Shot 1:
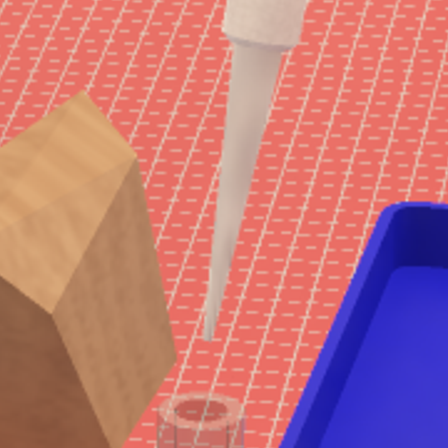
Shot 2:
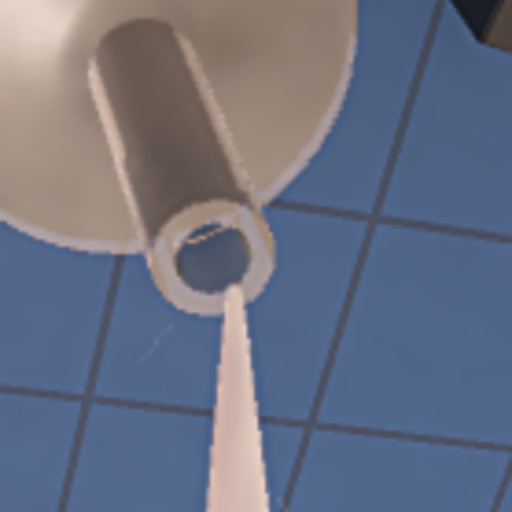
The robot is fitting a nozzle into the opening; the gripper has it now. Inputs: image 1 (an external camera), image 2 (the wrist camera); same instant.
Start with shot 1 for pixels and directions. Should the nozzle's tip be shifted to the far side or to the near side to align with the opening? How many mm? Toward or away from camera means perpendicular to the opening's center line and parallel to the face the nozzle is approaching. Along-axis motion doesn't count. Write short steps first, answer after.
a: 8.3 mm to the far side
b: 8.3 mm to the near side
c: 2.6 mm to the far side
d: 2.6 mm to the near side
Shot 1: leading end at [207, 340], opening at [201, 410]
Shot 2: leading end at [234, 291], opening at [213, 259]
Let g be the gap along the axis, d the offset away from shot 1's camera, and s the offset to the right in shot 1
s ≈ 0.6 mm
In shot 1 it looks 8.5 mm out along the axis: 0.91 g + 0.42 d = 8.5
In shot 2 it looks 3.0 mm out along the axis: 0.5 g + 0.78 d - 0.36 s = 3.0
Solving: g = 10.6 mm, d = -2.6 mm
=> c
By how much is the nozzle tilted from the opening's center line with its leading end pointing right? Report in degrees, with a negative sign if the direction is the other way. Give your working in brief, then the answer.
Leading end at [207, 340]
30 mm back along its center line: [249, 99]
If it were straight, that would be at [211, 110]
The difference has a component of 38.2 px right
At about 8.36 px/mm, that's 38.2 / 8.36 = 4.6 mm
Its back end leans asin(4.6 / 30) = 9° that way, so its leading end points left
=> -9
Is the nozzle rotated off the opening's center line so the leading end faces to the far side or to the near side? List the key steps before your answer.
If it were straight, the nozzle would be seen about 66° from end-on
It's seen about 78° from end-on
Its back end leans 78 - 66 = 12° to the far side, so its leading end points to the near side
=> near side
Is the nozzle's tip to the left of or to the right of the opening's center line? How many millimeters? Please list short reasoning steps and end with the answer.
Leading end at [207, 340], opening at [201, 410]
Gap along the axis ≈ 10.7 mm
Pushed straight in, it lands at [205, 420]
Its miss has a component of 4.8 px right
Scale that way ≈ 8.18 px/mm
Offset = 4.8 / 8.18 = 0.6 mm
=> right, 0.6 mm
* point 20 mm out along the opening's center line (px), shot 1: [203, 260]
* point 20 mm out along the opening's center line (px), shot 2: [259, 383]
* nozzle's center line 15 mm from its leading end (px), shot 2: [236, 422]
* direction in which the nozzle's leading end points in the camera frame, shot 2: [-0.03, -0.79, 0.61]
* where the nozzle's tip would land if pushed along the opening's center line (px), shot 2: [210, 228]
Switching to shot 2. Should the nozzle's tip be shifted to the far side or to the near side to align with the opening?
far side
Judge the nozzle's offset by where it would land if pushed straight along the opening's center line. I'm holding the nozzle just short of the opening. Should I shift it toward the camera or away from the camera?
I should shift it away from the camera.
